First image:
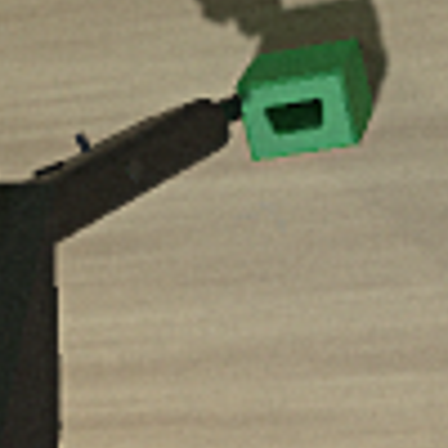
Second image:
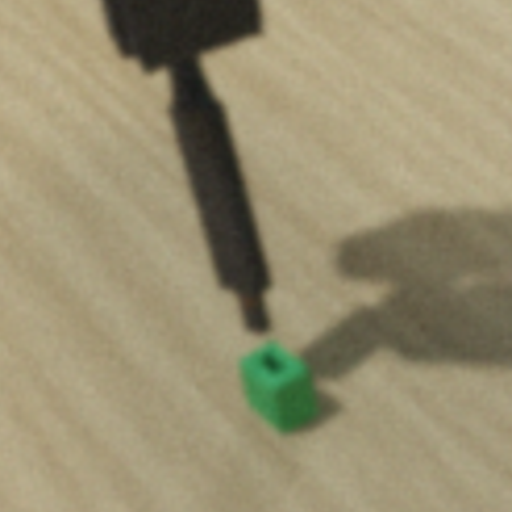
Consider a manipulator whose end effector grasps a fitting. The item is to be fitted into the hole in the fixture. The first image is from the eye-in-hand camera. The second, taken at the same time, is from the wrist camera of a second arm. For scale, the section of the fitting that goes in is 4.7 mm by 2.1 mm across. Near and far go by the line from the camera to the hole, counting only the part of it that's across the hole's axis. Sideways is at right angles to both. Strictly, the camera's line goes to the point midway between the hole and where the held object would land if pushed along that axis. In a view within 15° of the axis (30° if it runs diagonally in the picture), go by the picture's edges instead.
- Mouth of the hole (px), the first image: [295, 117]
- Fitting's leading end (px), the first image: [222, 112]
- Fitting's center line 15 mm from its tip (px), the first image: [132, 161]
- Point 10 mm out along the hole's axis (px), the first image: [275, 155]
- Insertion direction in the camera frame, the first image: [0.27, -0.25, 0.93]
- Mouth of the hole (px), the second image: [272, 362]
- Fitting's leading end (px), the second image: [258, 330]
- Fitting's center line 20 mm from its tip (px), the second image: [224, 207]
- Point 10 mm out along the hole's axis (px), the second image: [260, 311]
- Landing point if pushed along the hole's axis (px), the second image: [260, 337]
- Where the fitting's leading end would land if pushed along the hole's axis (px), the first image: [225, 107]
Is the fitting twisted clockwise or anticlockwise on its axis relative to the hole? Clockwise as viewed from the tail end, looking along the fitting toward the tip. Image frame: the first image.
Anticlockwise
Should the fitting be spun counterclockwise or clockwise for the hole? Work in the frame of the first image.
Clockwise
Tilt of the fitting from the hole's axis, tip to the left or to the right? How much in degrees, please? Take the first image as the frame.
Right, 15 deg
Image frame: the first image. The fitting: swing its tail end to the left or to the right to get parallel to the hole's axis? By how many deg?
Right, 15 deg
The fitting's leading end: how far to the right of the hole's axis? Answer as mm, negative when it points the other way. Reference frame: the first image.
-6
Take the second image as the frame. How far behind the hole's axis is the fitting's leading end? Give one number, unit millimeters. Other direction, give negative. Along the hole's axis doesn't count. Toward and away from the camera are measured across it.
6
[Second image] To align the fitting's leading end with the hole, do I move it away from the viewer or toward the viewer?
Toward
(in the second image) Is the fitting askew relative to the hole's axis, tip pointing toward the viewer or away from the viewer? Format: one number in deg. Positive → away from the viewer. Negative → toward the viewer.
-16
